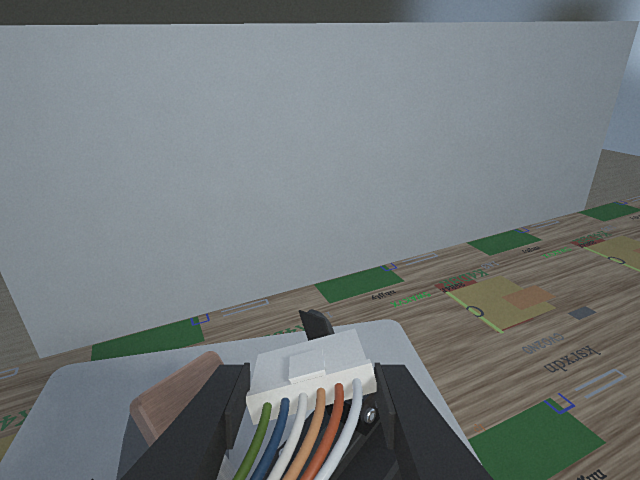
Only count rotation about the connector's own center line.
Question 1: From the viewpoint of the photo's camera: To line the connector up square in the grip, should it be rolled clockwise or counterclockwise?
Clockwise
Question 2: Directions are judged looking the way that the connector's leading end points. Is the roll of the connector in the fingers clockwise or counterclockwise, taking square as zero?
Counterclockwise
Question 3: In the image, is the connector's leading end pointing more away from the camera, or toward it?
Away
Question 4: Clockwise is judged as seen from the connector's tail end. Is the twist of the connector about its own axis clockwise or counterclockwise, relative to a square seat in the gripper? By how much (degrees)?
Counterclockwise, 15 deg
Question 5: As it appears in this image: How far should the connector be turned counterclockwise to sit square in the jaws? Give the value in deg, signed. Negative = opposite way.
-15
